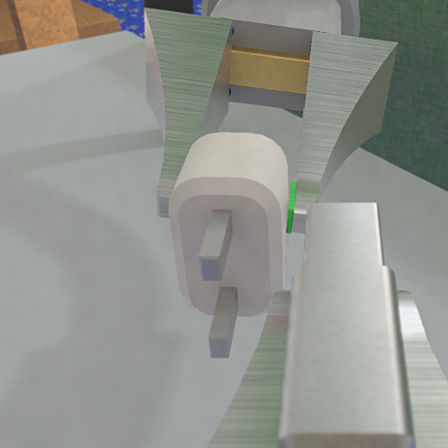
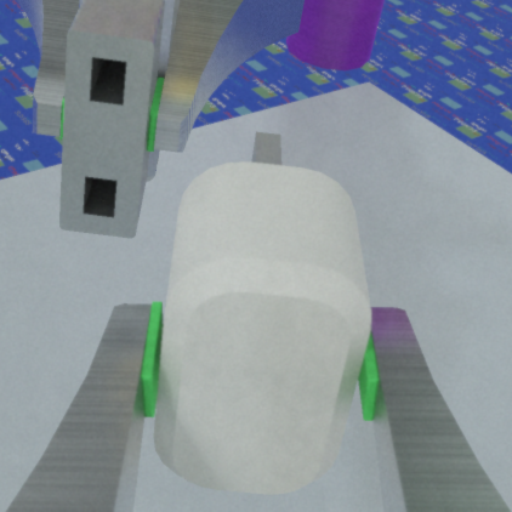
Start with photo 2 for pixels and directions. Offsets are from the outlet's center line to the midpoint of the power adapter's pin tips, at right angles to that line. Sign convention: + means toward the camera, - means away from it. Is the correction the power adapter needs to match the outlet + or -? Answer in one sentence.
The correction is +.

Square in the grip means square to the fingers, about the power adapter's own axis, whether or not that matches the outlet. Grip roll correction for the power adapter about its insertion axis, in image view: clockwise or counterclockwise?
counterclockwise

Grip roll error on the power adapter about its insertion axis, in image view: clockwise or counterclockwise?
clockwise

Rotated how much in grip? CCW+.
-6.4°

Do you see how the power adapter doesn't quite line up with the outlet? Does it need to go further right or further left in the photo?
It needs to go further left.

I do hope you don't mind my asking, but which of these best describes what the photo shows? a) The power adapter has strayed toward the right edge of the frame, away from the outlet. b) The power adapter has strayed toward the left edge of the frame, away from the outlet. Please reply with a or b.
a

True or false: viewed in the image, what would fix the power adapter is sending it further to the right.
False

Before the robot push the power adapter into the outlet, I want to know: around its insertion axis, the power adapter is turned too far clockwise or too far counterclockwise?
Too far counterclockwise

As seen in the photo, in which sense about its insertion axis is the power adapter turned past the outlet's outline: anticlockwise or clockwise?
anticlockwise
